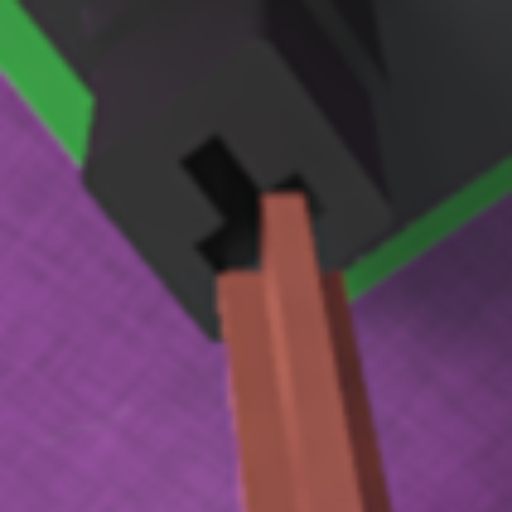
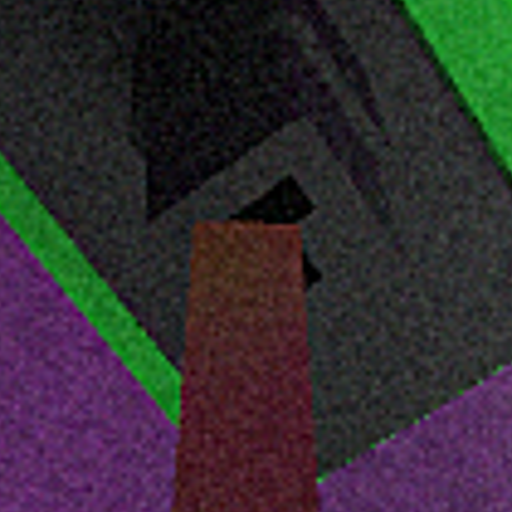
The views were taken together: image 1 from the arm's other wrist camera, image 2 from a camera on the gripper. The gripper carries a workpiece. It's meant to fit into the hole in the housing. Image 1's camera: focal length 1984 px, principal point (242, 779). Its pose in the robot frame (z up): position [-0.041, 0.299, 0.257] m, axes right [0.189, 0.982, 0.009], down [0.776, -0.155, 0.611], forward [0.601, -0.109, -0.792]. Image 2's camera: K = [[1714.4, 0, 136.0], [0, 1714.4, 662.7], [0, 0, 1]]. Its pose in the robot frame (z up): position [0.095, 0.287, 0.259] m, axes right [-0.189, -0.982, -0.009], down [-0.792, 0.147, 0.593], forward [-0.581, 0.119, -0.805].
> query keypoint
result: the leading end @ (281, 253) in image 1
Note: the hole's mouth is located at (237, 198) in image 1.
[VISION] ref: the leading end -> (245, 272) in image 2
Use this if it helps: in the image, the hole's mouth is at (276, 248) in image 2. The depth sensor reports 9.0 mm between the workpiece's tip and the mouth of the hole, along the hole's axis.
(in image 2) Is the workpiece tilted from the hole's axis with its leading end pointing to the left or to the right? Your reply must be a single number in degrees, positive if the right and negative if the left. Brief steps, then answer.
Leading end at (245, 272)
30 mm back along its center line: (244, 404)
If it were straight, that would be at (260, 416)
The difference has a component of 14.3 px to the left
At about 11.84 px/mm, that's 14.3 / 11.84 = 1.2 mm
Its tail end leans asin(1.2 / 30) = 2° that way, so its leading end points to the right
Answer: 2
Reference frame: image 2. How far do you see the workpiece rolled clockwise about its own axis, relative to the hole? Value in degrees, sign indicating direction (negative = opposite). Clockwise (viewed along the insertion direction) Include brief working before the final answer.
Across its leading end, its midline runs from (193, 271) to (297, 273)
Matched to the hole, that would run from (202, 300) to (288, 243)
So it's rolled about 37° clockwise
Answer: 37
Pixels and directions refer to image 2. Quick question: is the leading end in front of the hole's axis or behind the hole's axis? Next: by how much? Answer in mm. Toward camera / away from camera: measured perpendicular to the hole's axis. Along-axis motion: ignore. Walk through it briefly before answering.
Image 2: leading end at (245, 272), hole at (276, 248)
Image 1: leading end at (281, 253), hole at (237, 198)
Let g be the gap along the axis, d the offset away from image 2's camera, and s the offset to the right in image 2
s ≈ -3.4 mm
In image 2 it looks 1.8 mm out along the axis: 0.39 g + 0.92 d + 0.02 s = 1.8
In image 1 it looks 4.5 mm out along the axis: 0.36 g - 0.92 d + 0.13 s = 4.5
Solving: g = 9.1 mm, d = -1.8 mm
Answer: In front, 1.8 mm
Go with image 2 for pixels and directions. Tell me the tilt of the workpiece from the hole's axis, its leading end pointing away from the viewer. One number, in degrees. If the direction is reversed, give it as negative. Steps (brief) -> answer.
If it were straight, the workpiece would be seen about 24° from end-on
It's seen about 21° from end-on
Its tail end leans 24 - 21 = 3° toward the viewer, so its leading end points away from the viewer
Answer: 3
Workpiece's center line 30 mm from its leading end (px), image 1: (311, 435)
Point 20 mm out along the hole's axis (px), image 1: (238, 294)
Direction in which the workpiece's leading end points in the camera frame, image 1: [-0.06, -0.64, 0.77]
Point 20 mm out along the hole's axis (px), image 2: (288, 333)
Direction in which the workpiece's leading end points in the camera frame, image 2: [0.06, -0.56, 0.83]
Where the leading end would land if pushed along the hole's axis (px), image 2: (241, 236)
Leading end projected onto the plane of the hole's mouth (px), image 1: (279, 212)
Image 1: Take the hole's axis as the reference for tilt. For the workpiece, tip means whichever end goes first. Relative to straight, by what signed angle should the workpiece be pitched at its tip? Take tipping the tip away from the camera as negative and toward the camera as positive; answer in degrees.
-2°
